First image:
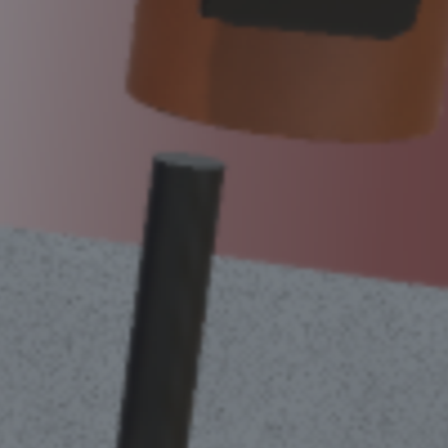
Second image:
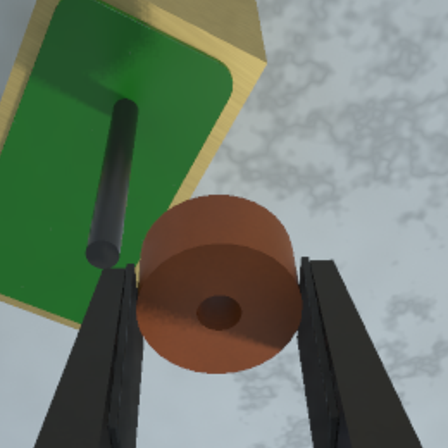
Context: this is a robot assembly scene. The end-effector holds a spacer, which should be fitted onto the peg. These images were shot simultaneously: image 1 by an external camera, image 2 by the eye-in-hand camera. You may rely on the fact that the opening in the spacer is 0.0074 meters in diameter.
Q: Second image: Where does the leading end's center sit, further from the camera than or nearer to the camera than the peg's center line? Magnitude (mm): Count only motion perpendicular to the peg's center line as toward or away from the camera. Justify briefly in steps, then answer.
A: The second image: leading end at (216, 260), peg at (102, 254)
The first image: leading end at (281, 109), peg at (189, 160)
Let g be the gap along the axis, d the offset away from the second image's camera, and s the offset to the right in the second image
s ≈ 21.0 mm
In the second image it looks -2.4 mm out along the axis: 0.57 g + 0.81 d - 0.1 s = -2.4
In the first image it looks 5.3 mm out along the axis: 0.98 g - 0.18 s = 5.3
Solving: g = 9.3 mm, d = -6.9 mm
Answer: Nearer, 6.9 mm
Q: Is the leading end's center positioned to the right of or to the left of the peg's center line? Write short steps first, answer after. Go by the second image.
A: Leading end at (216, 260), peg at (102, 254)
Gap along the axis ≈ 9.1 mm
Pushed straight on, it lands at (215, 232)
Its miss has a component of 111.4 px to the right
Scale that way ≈ 5.29 px/mm
Offset = 111.4 / 5.29 = 21.1 mm
Answer: Right
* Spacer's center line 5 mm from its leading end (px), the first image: (288, 52)
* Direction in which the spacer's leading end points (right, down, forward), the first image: [-0.10, 0.95, 0.29]
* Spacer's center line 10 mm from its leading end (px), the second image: (218, 294)
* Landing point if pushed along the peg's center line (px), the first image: (267, 212)
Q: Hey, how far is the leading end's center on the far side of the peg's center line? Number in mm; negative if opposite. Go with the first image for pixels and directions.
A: -20.8
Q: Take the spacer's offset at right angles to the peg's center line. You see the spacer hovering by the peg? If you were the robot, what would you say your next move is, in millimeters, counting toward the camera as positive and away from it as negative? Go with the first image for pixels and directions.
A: -20.8 mm
